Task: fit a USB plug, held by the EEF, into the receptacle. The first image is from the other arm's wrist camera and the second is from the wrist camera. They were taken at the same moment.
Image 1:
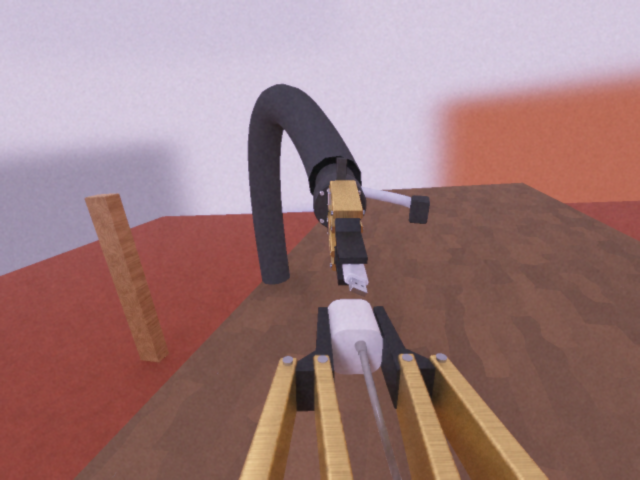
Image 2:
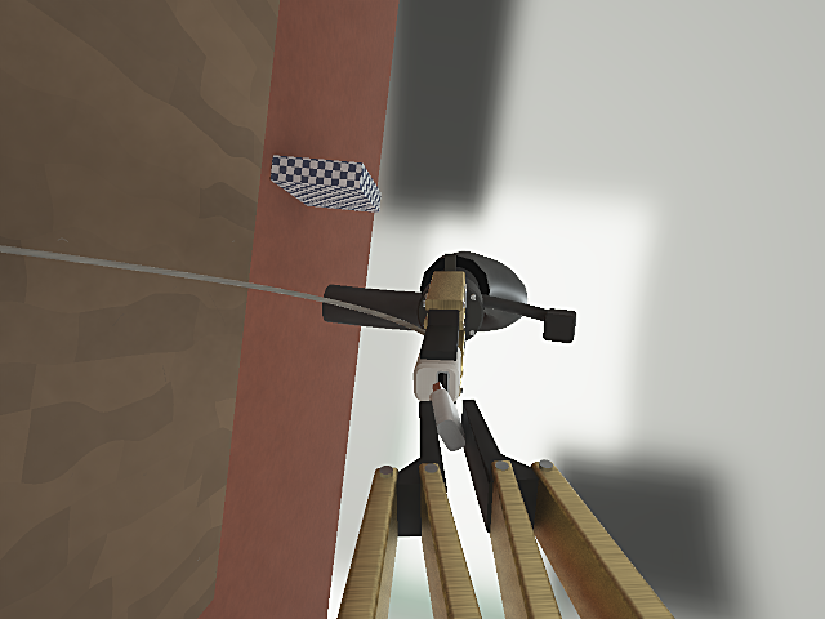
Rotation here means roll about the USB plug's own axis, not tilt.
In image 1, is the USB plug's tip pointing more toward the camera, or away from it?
Toward
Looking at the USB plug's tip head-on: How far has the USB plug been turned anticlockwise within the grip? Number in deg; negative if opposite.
-27.6
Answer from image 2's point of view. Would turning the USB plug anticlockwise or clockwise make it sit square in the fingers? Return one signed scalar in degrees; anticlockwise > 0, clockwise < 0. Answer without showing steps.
-27.6
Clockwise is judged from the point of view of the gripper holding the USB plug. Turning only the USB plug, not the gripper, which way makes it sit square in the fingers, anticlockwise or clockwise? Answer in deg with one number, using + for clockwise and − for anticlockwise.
27.6
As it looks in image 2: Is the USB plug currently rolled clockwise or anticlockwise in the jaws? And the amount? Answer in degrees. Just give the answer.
27.6° anticlockwise
